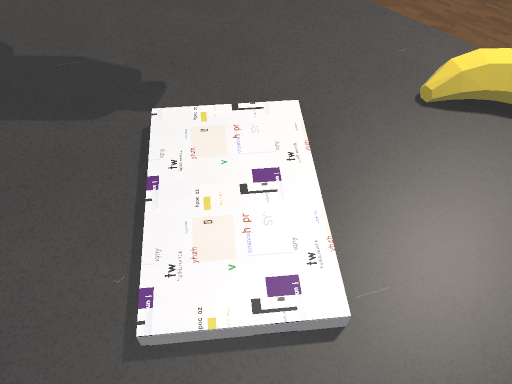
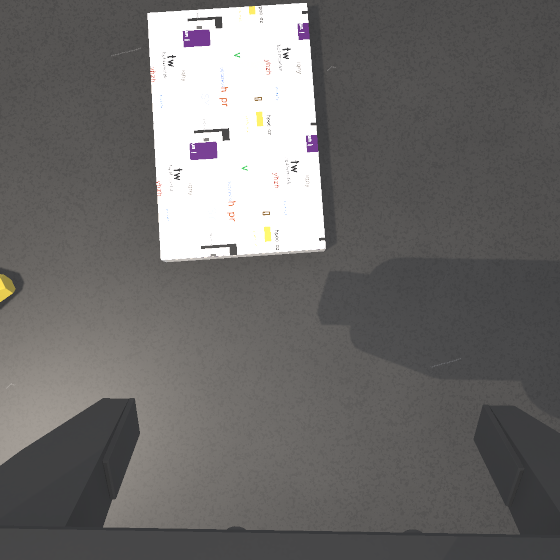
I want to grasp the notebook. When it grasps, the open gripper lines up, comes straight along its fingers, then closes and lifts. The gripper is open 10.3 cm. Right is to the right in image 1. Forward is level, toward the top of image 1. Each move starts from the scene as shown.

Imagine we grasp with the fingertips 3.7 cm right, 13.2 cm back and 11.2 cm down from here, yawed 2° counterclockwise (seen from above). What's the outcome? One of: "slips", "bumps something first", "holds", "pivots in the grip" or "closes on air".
holds

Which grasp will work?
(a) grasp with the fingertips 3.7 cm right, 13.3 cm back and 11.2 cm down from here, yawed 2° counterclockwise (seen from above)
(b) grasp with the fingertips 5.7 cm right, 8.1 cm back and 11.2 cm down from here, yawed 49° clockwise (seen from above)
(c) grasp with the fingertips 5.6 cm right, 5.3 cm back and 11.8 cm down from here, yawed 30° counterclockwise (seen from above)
(a)

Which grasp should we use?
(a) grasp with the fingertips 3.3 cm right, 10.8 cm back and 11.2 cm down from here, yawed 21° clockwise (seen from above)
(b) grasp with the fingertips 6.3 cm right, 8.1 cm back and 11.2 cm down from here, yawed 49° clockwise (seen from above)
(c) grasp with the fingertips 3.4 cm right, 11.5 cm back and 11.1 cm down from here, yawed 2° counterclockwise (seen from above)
(c)
